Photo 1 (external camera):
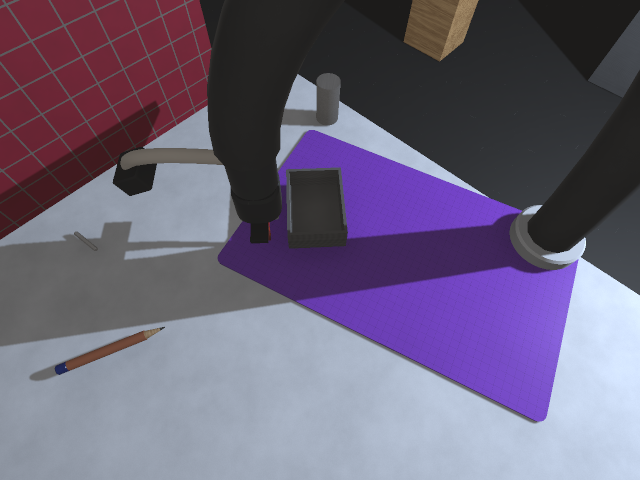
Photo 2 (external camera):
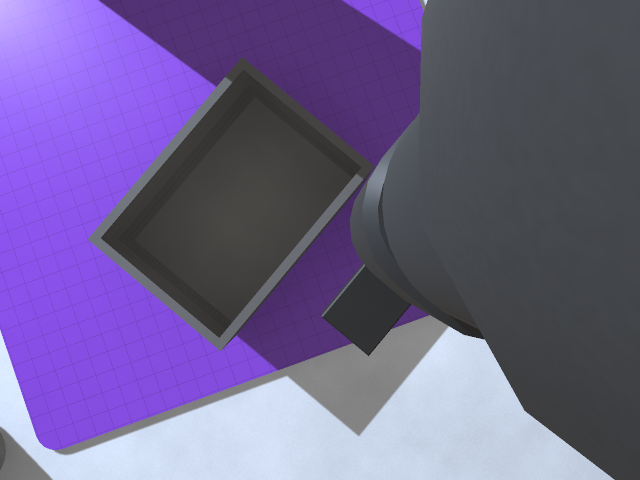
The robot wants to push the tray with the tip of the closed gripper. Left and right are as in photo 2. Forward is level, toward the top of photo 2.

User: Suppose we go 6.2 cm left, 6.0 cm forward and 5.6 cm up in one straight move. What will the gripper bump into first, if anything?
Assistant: The tray
